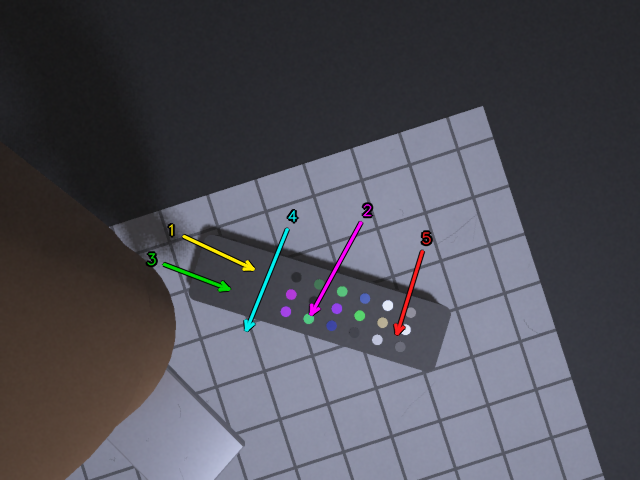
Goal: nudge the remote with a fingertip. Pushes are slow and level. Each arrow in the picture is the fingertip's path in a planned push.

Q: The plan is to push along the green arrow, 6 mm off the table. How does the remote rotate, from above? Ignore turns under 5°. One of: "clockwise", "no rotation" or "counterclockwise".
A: no rotation
